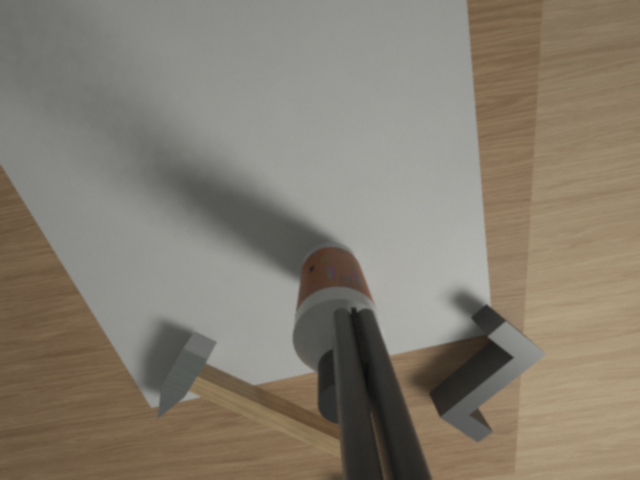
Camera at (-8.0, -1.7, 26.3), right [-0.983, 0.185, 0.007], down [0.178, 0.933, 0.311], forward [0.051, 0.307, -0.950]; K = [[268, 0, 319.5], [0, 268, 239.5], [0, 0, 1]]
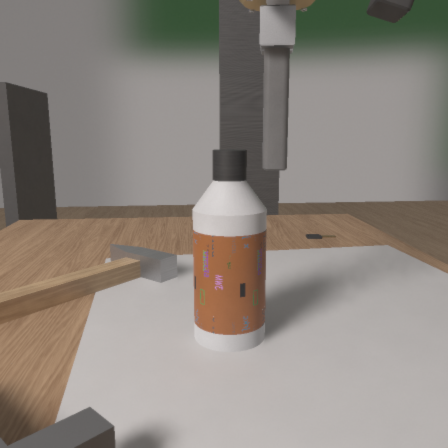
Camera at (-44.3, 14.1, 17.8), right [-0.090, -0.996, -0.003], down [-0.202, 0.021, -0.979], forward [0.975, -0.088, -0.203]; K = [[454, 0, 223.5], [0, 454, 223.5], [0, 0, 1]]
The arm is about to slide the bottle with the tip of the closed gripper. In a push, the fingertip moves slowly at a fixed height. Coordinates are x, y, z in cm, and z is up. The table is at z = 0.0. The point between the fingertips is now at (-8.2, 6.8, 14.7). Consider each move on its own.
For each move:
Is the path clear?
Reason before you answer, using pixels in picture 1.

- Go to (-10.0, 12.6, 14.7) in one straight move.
Path of the gripper's tip: (352, 323) to (397, 402)
Height above the table: 14.7 cm to 14.7 cm
After 1.6 cm, a finger hits the bottle at (348, 362).
Answer: No

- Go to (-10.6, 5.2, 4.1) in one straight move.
Path of the gripper's tip: (352, 323) to (362, 228)
Height above the table: 14.7 cm to 4.1 cm
Nothing is in the way.
Answer: Yes
